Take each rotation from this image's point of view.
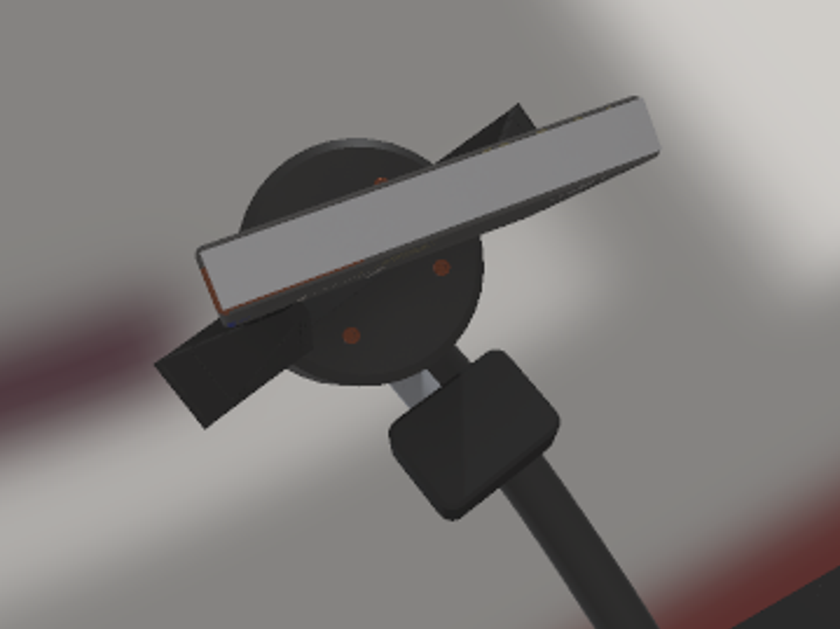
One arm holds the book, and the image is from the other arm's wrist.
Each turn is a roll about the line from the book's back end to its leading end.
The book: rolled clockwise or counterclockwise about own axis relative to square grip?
clockwise
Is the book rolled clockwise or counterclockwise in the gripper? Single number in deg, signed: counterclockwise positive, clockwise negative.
-16
